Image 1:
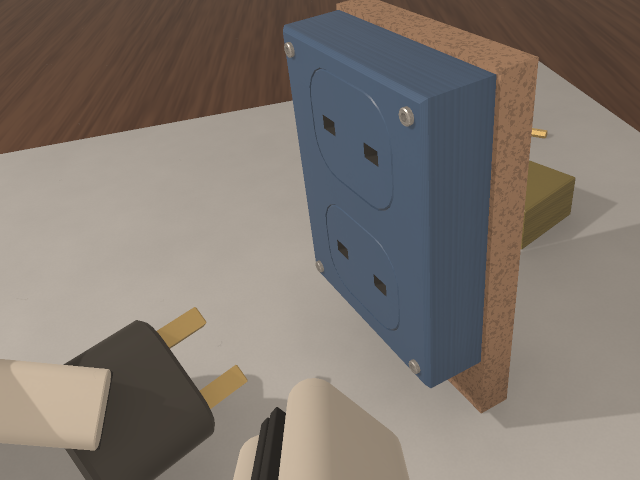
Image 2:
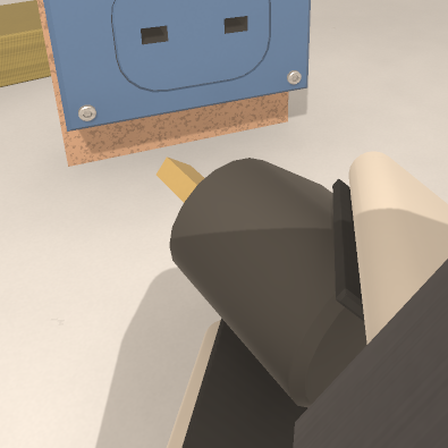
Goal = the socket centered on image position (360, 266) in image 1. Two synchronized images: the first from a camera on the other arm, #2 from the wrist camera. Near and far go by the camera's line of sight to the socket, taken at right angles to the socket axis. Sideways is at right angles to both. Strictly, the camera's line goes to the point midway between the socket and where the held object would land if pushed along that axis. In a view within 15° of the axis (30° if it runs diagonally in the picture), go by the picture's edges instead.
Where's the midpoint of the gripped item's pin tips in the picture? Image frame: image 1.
(220, 344)
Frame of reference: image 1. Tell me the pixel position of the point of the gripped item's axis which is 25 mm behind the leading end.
(152, 391)
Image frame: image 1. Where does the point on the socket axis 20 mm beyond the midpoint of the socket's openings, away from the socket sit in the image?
(303, 291)
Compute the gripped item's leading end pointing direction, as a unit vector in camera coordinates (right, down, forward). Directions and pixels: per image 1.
[0.72, -0.47, 0.52]
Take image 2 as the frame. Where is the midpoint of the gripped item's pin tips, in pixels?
(211, 182)
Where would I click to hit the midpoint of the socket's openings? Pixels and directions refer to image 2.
(196, 29)
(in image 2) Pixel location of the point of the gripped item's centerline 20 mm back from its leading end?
(268, 233)
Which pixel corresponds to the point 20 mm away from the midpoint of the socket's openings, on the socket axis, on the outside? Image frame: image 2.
(218, 59)
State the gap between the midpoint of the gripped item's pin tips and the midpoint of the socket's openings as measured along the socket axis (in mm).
46.3
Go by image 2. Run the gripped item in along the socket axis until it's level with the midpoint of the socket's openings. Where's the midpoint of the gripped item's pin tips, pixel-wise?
(163, 87)
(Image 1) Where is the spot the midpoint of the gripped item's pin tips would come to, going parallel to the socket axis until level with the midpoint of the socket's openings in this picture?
(348, 287)
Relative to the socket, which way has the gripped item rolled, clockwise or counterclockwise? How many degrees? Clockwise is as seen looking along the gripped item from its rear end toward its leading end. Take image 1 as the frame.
40° clockwise
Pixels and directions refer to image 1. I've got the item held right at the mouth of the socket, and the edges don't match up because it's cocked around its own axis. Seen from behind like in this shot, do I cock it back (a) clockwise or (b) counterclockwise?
b
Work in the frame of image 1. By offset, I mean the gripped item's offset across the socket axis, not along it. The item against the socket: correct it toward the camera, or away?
toward the camera
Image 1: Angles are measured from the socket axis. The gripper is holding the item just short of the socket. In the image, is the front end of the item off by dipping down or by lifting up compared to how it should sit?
up
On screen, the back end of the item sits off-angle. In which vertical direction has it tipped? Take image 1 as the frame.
Down
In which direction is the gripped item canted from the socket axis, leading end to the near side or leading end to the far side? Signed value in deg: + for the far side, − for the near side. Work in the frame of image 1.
+11
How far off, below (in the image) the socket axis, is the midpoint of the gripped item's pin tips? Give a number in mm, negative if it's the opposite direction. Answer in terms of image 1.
+4.5
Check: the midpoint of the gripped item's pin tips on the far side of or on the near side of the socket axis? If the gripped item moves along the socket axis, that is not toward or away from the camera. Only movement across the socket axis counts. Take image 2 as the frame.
far side
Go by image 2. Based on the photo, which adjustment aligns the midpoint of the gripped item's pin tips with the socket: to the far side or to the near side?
near side
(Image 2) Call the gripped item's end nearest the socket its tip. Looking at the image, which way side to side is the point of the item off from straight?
Left
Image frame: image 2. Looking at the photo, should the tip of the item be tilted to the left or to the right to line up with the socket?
To the right.
